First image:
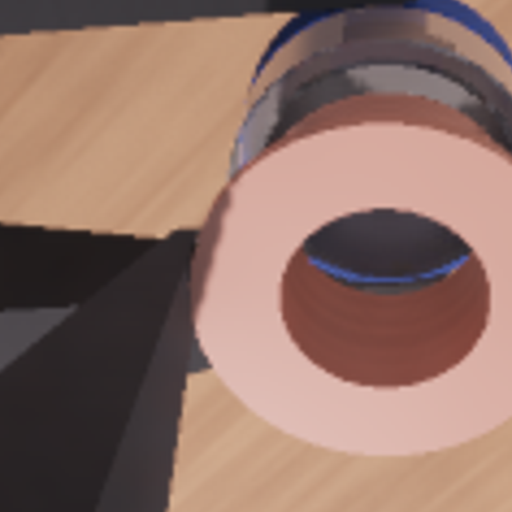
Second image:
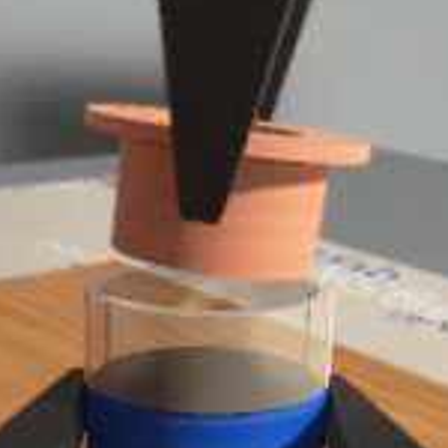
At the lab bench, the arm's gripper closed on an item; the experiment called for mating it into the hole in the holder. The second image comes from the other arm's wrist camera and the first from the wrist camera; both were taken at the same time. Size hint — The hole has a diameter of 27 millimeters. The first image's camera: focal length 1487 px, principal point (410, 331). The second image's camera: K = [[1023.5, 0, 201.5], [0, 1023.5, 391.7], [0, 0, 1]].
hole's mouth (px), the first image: (387, 195)
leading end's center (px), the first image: (387, 213)
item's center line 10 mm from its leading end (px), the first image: (386, 264)
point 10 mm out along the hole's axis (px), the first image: (386, 234)
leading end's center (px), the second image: (211, 255)
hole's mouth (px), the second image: (208, 286)
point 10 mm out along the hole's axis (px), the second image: (210, 209)
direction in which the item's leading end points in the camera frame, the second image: [-0.13, 0.94, 0.31]
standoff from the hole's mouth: 4.1 mm
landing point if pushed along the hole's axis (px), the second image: (210, 286)
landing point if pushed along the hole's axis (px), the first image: (387, 198)
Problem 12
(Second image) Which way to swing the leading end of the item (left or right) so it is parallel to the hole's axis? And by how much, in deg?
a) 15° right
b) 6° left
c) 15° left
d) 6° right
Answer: d
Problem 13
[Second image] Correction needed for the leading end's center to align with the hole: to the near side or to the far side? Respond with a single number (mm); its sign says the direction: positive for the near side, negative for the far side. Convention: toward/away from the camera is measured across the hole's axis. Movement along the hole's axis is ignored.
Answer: 0.0
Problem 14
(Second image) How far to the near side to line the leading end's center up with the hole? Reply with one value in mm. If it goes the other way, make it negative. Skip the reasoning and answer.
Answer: 0.0
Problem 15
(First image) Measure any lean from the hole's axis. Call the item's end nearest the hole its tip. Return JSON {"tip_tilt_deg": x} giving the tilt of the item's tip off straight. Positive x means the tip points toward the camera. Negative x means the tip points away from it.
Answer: {"tip_tilt_deg": 6}
